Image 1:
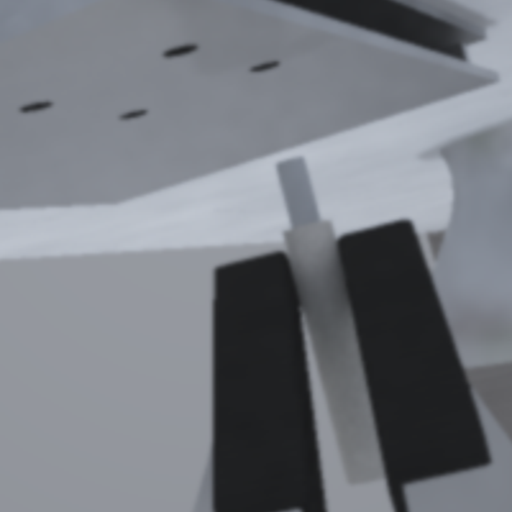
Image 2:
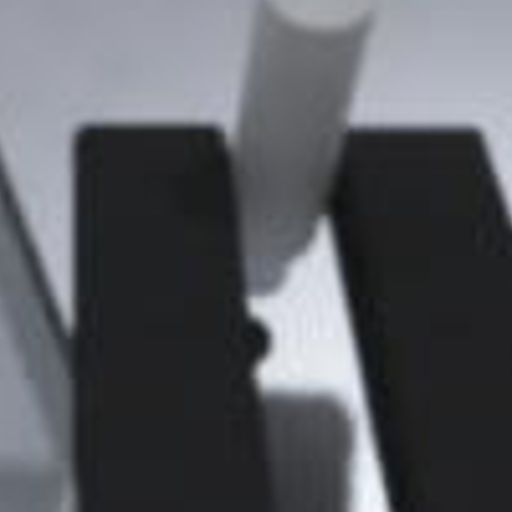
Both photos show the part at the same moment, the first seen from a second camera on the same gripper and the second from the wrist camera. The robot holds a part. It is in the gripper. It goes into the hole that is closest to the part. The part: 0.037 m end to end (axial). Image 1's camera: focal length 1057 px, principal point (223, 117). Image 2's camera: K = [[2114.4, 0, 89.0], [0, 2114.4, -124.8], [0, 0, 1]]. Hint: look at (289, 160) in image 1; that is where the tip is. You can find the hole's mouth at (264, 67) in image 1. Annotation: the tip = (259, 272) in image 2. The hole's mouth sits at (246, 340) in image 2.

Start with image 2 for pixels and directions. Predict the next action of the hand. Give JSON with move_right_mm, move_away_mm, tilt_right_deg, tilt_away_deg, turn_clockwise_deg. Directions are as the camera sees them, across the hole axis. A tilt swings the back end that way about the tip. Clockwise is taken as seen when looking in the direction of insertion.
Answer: {"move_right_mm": 0.1, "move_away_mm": 0.0, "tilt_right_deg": 0, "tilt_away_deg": 0, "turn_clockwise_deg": 0}

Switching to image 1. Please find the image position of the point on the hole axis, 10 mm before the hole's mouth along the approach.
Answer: (285, 146)

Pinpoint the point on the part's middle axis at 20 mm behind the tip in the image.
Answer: (332, 326)

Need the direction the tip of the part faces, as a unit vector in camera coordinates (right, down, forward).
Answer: [-0.24, -0.95, 0.18]

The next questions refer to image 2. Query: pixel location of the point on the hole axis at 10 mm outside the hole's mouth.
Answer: (258, 284)

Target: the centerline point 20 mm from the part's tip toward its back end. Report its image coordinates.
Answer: (288, 132)

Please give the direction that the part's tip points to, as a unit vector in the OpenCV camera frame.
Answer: [-0.01, 0.55, 0.84]

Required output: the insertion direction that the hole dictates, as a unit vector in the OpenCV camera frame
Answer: [-0.02, 0.55, 0.84]

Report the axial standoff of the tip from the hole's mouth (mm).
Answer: 12 mm

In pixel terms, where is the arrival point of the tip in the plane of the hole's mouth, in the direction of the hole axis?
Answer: (245, 339)

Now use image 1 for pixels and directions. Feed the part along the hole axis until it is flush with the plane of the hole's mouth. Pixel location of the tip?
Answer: (265, 66)

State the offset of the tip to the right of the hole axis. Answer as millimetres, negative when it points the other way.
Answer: 0
